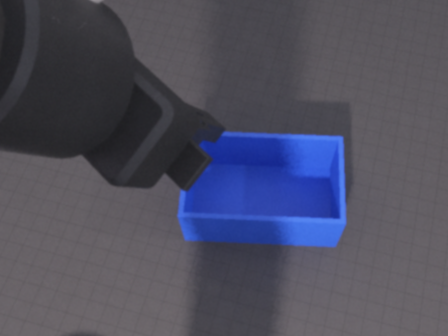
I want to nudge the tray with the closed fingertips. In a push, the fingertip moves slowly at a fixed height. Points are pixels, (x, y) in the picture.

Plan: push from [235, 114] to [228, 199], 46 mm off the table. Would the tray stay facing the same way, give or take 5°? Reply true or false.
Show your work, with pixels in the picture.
In the picture, it goes mostly down.
The center of mass is at [262, 192]. Projected to the push's height, it's at [263, 180].
The push's line passes left of the center of mass.
Pushing down, left of the center of mass, turns it counterclockwise.
Answer: false
